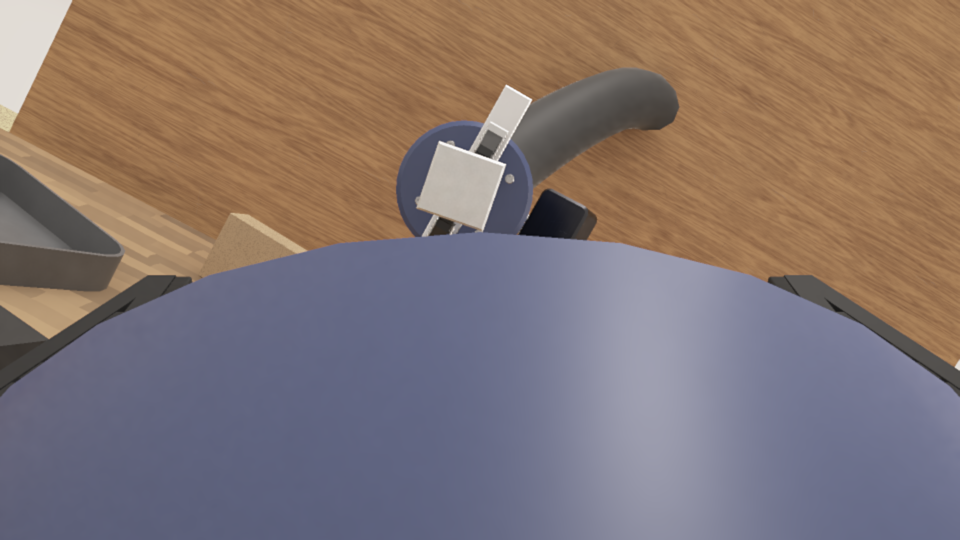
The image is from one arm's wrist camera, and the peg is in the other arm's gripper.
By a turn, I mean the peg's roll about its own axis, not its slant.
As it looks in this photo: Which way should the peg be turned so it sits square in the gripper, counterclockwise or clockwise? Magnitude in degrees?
10° clockwise
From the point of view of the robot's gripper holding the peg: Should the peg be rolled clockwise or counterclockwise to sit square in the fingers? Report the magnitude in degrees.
10° counterclockwise
